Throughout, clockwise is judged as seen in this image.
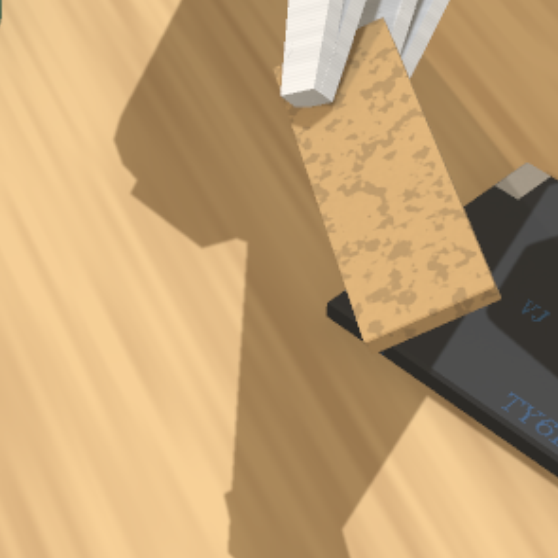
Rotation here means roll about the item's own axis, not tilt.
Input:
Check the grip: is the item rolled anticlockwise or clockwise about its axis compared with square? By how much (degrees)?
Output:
20 degrees clockwise
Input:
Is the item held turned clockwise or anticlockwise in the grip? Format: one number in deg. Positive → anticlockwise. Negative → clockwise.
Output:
-20
